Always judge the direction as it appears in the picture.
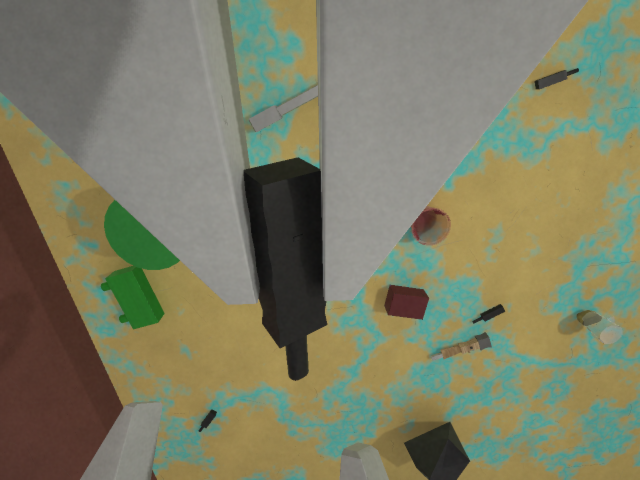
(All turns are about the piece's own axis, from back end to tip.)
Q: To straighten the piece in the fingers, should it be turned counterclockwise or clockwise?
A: Clockwise

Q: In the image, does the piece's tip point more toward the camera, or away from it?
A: Away
